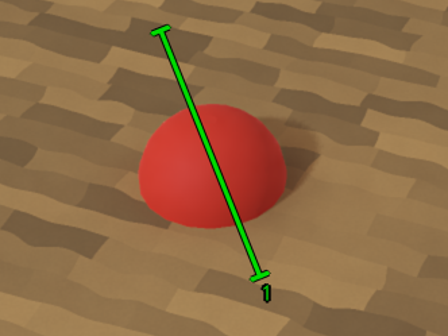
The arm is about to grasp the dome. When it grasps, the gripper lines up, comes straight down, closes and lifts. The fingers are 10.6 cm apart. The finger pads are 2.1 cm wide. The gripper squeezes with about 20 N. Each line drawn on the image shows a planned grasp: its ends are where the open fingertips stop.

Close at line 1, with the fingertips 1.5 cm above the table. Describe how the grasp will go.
It slips out of the fingers as they lift.
